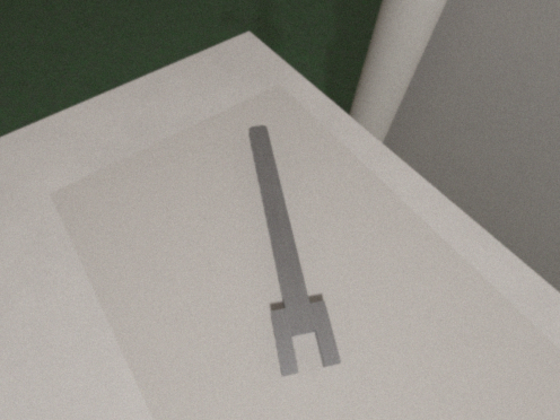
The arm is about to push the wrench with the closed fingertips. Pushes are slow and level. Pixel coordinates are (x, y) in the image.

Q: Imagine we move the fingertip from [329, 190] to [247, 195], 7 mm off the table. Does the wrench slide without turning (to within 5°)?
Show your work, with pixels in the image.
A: In the image, it goes mostly left.
The center of mass is at [281, 237].
The push's line passes above the center of mass.
Pushing left, above the center of mass, turns it counterclockwise.
Answer: No
